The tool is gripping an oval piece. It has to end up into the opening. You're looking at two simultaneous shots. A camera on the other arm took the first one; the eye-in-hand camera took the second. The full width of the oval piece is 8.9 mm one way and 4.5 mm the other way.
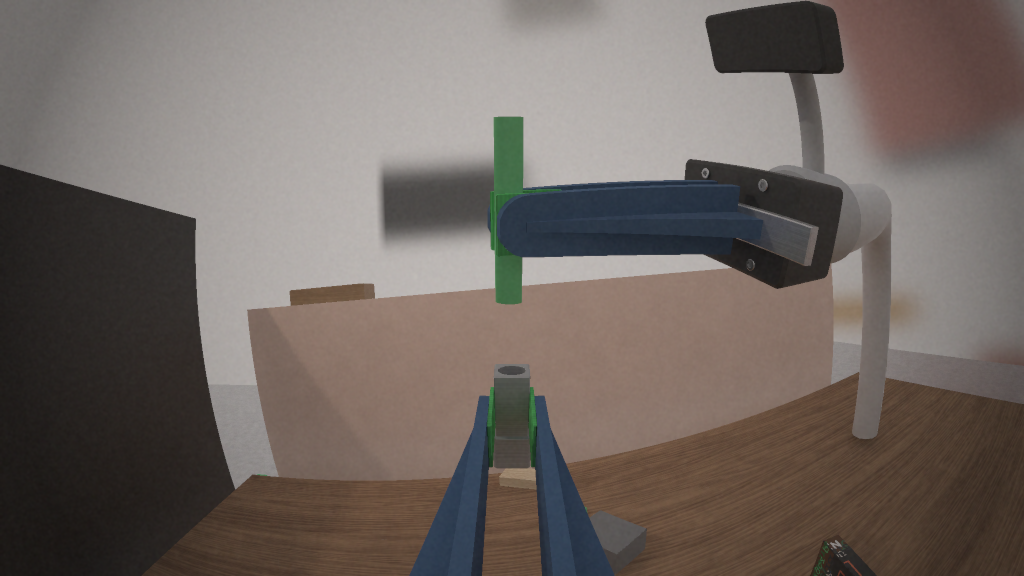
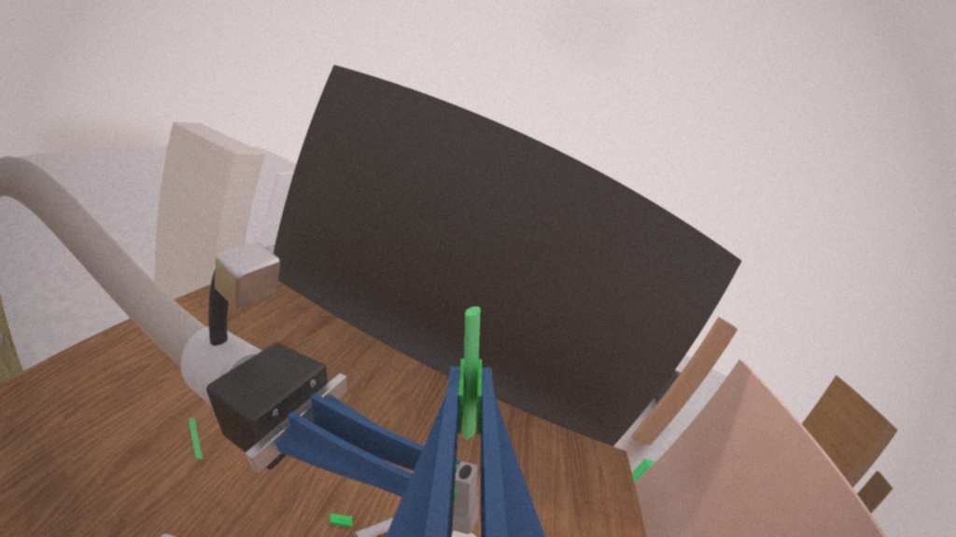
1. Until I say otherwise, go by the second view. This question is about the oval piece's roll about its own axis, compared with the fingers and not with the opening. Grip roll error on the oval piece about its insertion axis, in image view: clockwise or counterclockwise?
clockwise
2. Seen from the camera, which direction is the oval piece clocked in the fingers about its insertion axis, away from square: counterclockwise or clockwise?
clockwise
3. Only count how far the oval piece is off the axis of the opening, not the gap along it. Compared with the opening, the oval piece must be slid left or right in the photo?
Left
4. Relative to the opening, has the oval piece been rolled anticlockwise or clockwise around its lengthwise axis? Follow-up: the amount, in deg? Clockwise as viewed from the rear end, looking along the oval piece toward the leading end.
4.3° clockwise
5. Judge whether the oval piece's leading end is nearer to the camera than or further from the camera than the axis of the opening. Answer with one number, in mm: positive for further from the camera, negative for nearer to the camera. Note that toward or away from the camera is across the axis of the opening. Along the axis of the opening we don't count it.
0.7
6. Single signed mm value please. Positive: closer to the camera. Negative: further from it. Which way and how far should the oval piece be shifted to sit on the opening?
0.7
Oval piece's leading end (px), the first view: [508, 301]
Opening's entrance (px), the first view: [512, 370]
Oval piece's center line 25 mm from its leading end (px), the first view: [508, 228]
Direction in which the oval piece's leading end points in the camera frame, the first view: [0.00, 0.93, 0.38]
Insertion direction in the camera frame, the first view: [0.00, 0.92, 0.39]
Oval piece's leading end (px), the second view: [469, 432]
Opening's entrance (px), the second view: [465, 471]
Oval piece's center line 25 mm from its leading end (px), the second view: [470, 388]
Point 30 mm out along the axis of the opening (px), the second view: [465, 429]
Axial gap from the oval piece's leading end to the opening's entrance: 27.2 mm
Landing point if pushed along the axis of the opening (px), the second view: [468, 470]
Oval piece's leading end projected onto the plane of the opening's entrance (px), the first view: [508, 368]
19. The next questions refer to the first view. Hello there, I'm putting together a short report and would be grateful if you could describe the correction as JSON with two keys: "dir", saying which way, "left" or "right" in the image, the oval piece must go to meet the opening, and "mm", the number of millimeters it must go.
{"dir": "right", "mm": 1.1}
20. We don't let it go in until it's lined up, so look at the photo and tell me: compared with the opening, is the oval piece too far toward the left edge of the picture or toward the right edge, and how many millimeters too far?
Toward the left edge, 1.1 mm
